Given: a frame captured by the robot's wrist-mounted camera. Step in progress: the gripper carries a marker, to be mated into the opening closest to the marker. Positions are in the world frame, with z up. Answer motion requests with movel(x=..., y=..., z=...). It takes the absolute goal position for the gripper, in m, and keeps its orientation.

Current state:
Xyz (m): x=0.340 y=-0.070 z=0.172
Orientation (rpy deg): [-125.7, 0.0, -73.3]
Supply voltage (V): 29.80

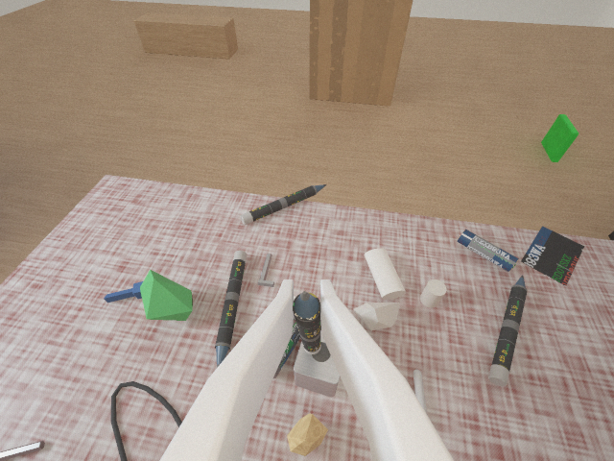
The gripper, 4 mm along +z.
movel(x=0.340, y=-0.070, z=0.176)
